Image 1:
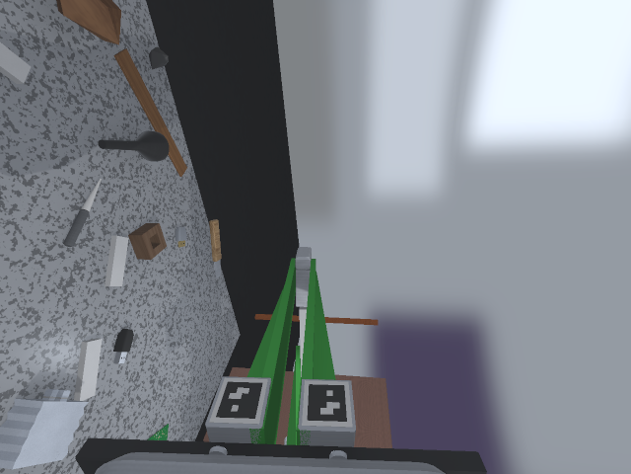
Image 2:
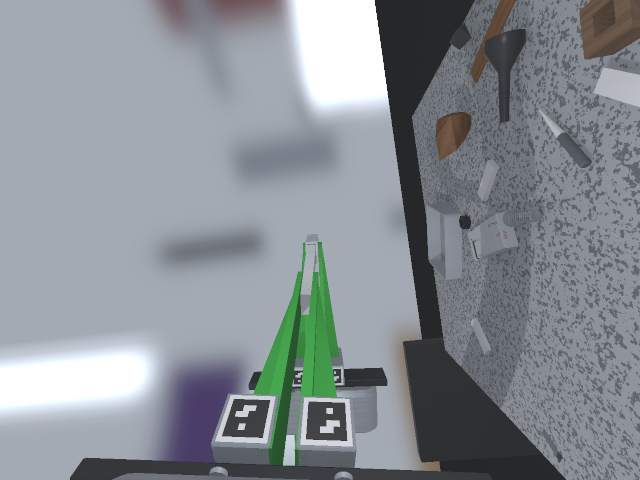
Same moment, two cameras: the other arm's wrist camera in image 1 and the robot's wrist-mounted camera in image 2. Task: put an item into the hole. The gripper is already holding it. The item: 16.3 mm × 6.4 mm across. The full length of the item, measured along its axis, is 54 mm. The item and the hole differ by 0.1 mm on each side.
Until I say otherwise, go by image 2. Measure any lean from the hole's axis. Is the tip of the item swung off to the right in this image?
Yes.
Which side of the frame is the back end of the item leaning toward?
Left
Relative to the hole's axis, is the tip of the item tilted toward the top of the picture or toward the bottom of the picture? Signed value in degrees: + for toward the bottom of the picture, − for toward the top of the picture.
-21
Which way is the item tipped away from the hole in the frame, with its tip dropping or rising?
rising
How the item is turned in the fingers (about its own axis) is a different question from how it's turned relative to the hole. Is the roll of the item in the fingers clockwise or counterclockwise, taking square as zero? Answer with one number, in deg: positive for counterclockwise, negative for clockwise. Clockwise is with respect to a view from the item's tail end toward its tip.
0
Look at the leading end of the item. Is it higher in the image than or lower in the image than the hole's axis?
higher
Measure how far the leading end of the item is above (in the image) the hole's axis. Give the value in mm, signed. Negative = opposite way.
1.7
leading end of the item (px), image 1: (303,307)
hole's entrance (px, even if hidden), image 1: (303,299)
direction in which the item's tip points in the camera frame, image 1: [-0.03, -1.00, 0.03]
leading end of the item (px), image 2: (311,254)
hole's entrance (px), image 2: (311,254)
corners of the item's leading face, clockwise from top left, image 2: (307,245), (315,245), (315,263), (307,262)
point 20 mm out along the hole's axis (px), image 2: (311,260)
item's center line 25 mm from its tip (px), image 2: (309,274)
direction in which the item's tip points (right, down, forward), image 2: [0.04, -0.52, 0.86]
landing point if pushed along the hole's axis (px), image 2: (311,251)
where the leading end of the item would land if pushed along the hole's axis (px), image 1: (303,298)
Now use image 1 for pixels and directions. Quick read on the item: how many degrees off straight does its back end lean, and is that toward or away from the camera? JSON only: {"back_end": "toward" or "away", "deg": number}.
{"back_end": "toward", "deg": 21}
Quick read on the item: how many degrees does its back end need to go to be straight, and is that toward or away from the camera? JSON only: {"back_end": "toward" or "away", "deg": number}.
{"back_end": "away", "deg": 21}
